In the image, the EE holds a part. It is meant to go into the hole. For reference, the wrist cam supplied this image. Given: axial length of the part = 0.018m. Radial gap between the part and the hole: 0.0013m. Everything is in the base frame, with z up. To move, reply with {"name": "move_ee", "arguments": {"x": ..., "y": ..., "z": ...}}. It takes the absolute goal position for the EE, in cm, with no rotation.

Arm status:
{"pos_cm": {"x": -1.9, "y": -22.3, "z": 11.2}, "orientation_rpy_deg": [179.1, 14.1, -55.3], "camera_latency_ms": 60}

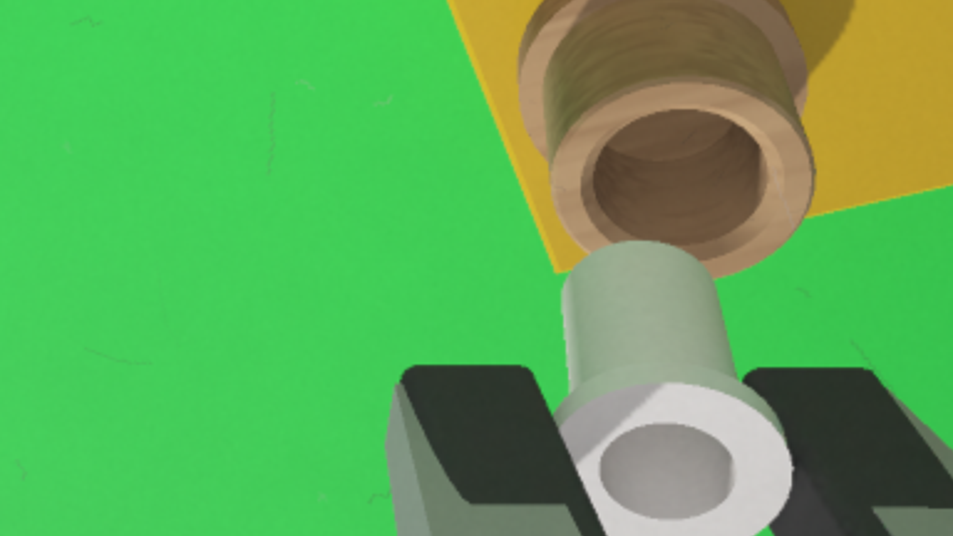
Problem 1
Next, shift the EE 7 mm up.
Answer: {"name": "move_ee", "arguments": {"x": -1.9, "y": -22.3, "z": 11.9}}

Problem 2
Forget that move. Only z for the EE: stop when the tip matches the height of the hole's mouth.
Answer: {"name": "move_ee", "arguments": {"x": -1.9, "y": -22.3, "z": 9.5}}
